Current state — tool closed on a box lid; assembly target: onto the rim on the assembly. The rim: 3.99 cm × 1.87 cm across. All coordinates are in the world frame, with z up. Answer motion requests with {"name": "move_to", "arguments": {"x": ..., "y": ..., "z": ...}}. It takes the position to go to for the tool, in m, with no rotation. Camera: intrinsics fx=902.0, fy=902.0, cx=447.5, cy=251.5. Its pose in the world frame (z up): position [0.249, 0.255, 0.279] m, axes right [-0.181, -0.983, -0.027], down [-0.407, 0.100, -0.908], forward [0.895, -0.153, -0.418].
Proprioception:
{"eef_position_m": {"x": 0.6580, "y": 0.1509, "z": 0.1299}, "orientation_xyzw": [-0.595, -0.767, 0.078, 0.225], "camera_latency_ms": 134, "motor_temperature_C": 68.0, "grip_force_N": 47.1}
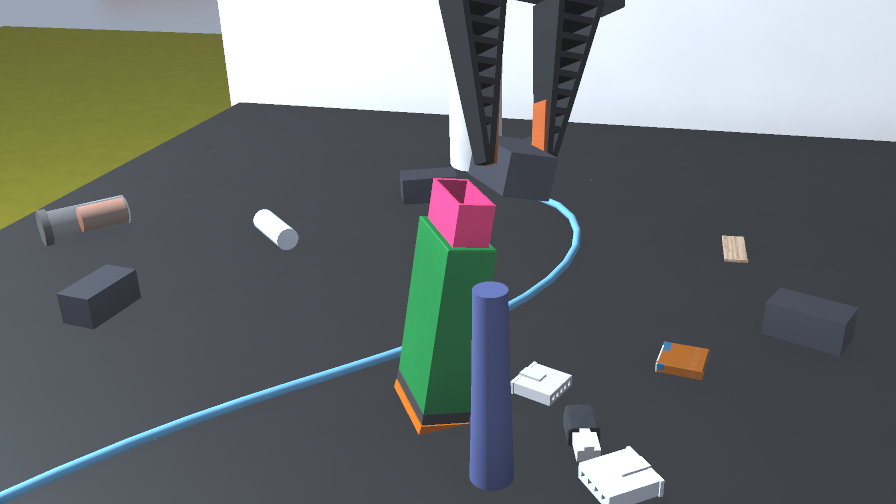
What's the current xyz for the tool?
{"x": 0.6580, "y": 0.1509, "z": 0.1299}
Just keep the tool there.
{"name": "move_to", "arguments": {"x": 0.6580, "y": 0.1509, "z": 0.1299}}
